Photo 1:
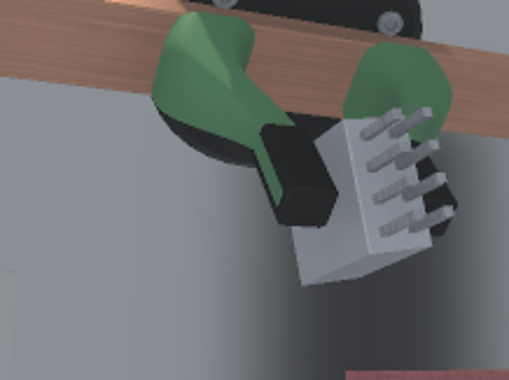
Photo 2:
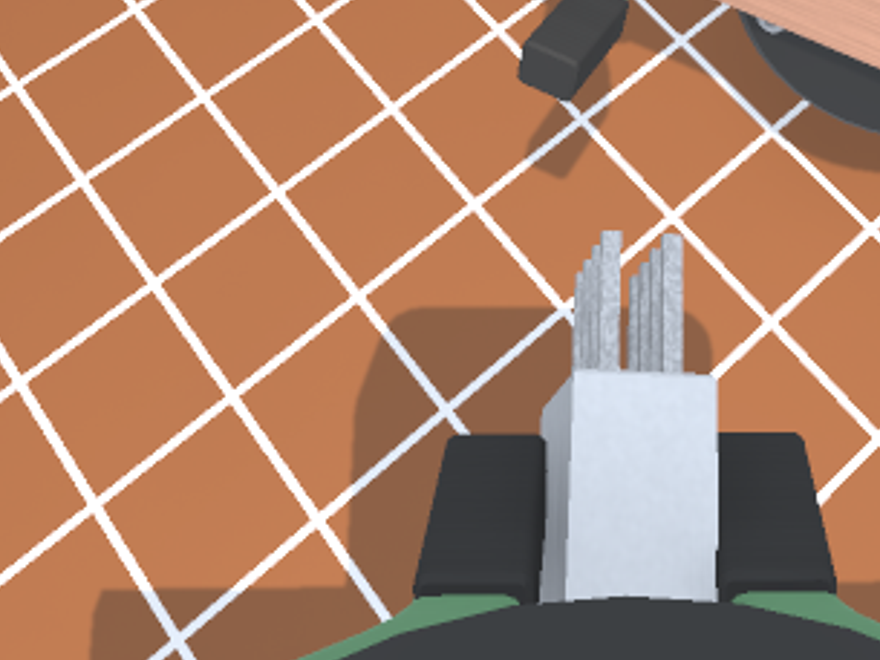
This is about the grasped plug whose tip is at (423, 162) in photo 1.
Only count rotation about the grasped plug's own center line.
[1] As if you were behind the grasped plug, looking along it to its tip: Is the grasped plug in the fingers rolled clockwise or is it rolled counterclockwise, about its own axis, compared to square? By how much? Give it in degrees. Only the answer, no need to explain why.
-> 10 degrees clockwise

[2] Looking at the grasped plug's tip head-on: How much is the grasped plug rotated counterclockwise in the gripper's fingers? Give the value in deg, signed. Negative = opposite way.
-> 10

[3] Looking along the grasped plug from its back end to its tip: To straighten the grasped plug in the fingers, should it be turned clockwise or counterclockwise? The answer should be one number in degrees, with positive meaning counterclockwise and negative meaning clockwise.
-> 10

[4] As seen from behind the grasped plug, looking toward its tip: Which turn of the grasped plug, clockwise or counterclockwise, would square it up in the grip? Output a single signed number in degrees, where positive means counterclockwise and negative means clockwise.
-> 10
